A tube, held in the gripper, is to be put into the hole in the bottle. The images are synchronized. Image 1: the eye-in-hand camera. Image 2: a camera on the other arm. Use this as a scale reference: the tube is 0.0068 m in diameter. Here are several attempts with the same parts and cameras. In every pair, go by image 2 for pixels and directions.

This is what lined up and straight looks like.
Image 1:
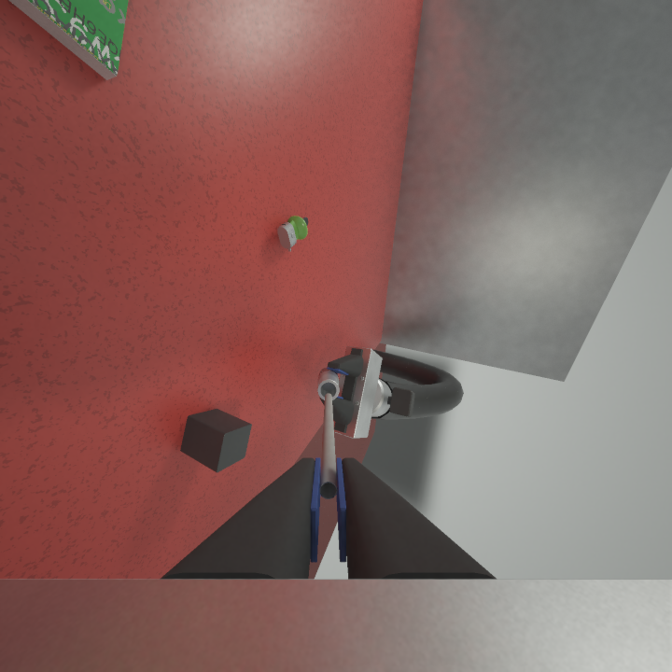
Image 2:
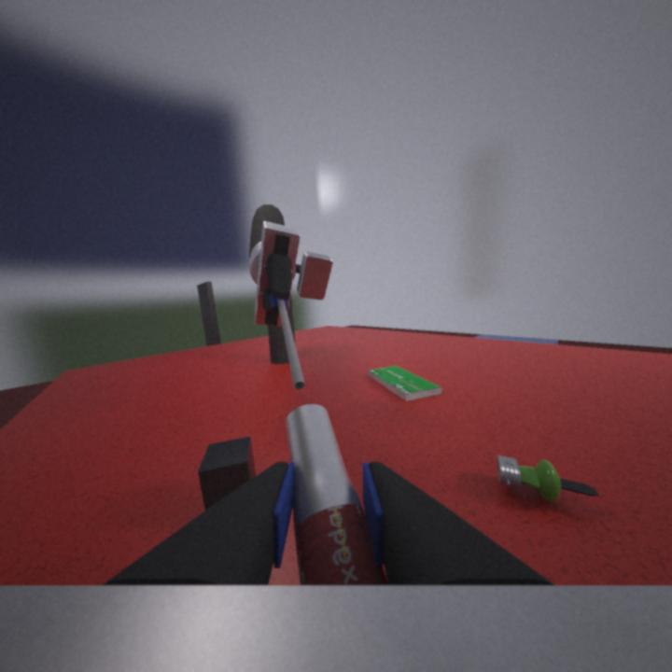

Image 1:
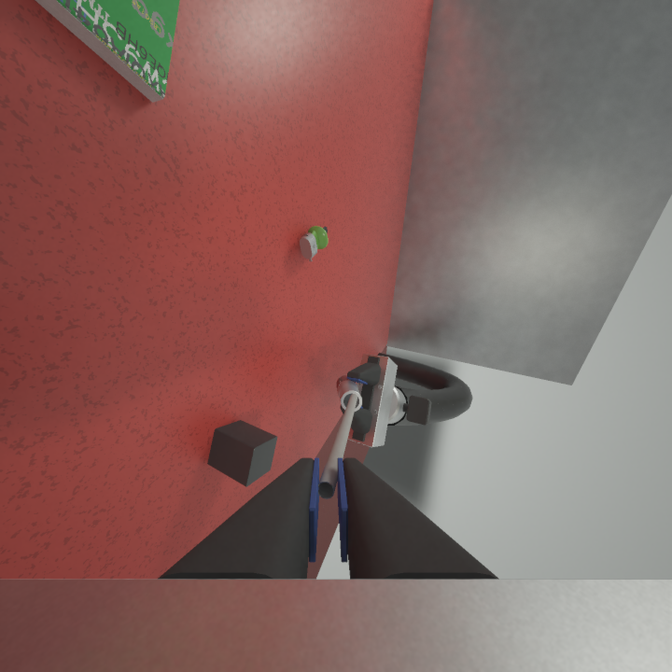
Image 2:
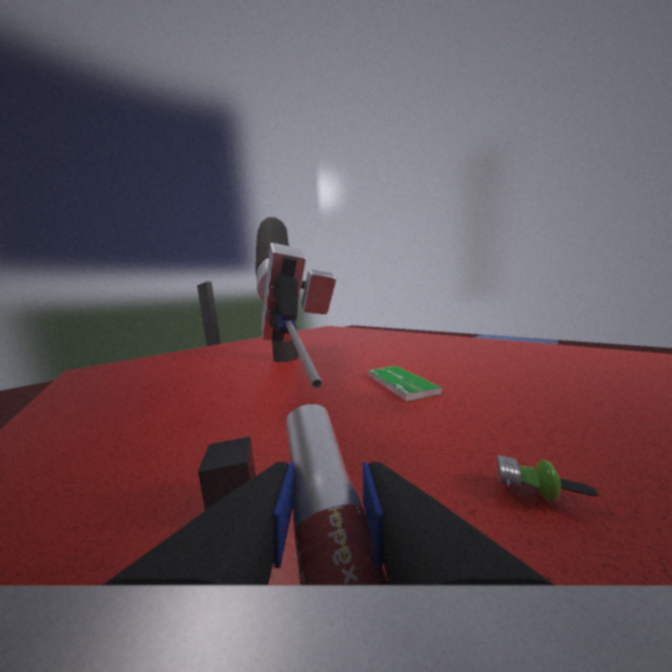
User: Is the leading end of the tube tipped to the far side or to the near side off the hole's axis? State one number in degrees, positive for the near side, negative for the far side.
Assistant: 10
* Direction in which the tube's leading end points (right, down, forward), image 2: [0.29, 0.36, -0.89]
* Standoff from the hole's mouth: 27.7 mm

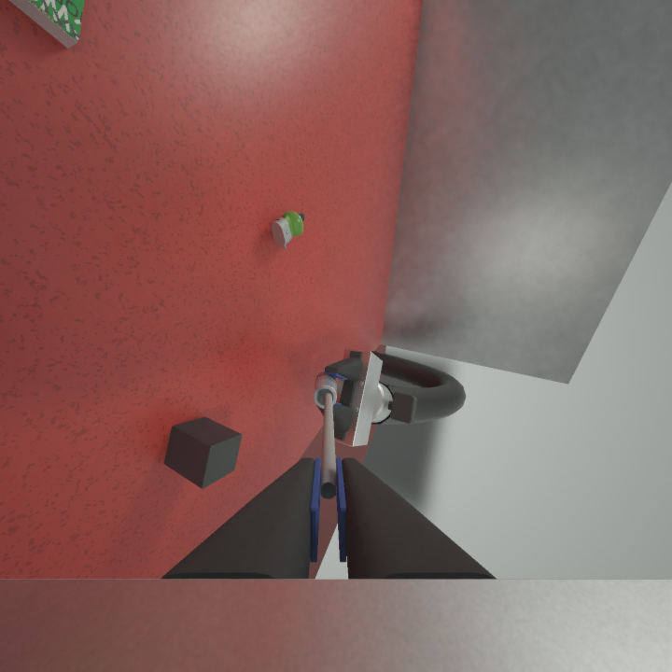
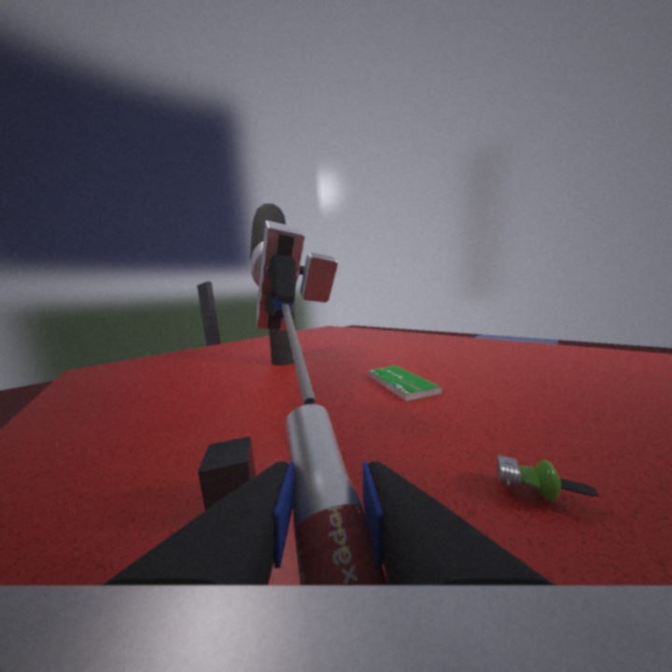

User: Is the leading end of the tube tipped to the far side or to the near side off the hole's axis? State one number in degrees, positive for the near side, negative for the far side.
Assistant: 0
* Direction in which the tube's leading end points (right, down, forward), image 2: [0.26, 0.53, -0.81]
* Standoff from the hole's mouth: 9.1 mm

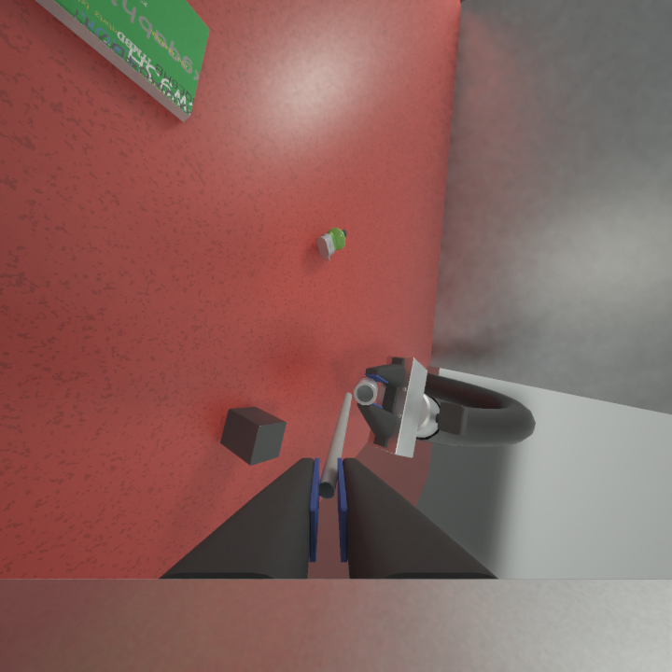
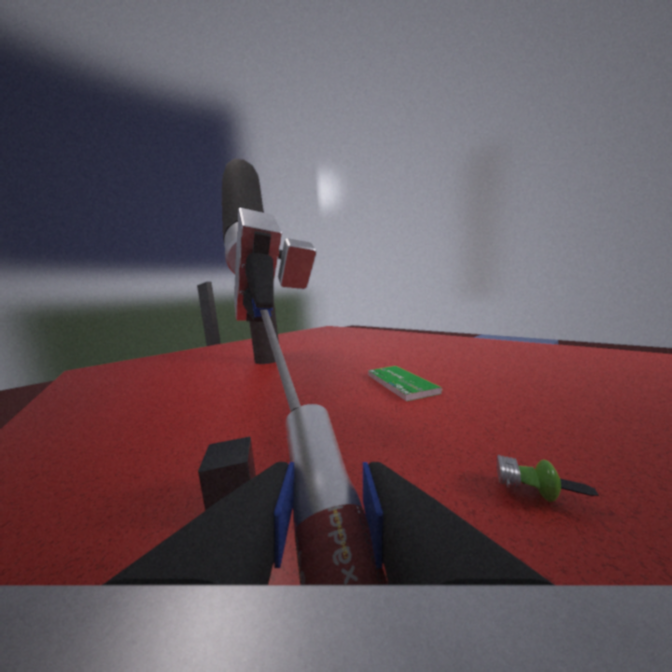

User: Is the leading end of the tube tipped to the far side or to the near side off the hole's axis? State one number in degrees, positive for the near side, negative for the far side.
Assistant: -5
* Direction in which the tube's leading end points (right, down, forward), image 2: [0.36, 0.57, -0.74]
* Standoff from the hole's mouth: 18.7 mm
